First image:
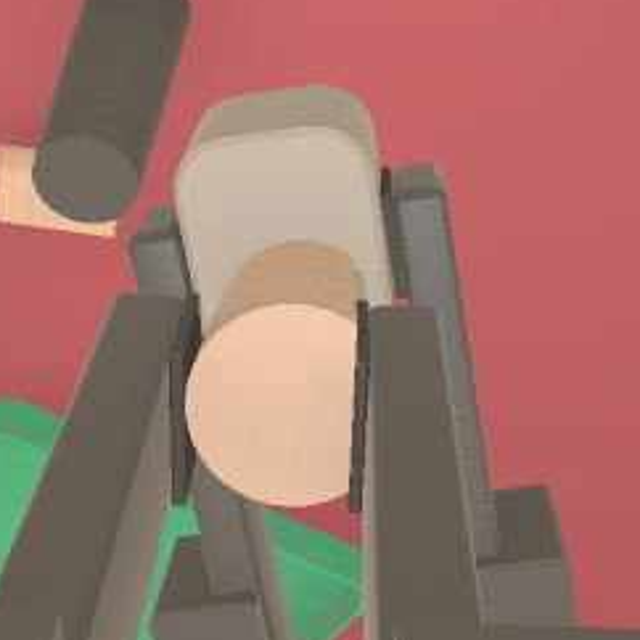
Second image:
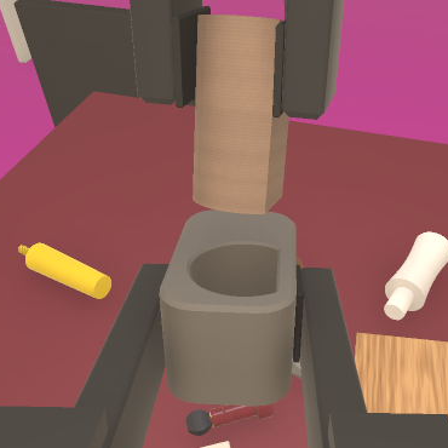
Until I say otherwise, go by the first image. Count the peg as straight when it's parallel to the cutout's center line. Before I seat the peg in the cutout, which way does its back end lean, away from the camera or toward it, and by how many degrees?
Toward the camera, by 10 degrees.
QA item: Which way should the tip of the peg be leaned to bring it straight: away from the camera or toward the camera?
The tip should be leaned 10° toward the camera.
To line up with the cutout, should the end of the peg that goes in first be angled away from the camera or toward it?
toward
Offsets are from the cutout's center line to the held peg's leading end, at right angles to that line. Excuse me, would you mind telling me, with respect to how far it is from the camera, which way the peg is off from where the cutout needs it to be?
Too near the camera
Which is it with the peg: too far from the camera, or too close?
Too close to the camera, 8.2 mm.
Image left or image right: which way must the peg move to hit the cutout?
Image right
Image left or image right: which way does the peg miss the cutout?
Image left
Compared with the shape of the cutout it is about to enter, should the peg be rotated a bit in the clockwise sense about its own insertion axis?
No
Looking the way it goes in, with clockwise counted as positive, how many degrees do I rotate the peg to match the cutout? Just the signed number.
-11
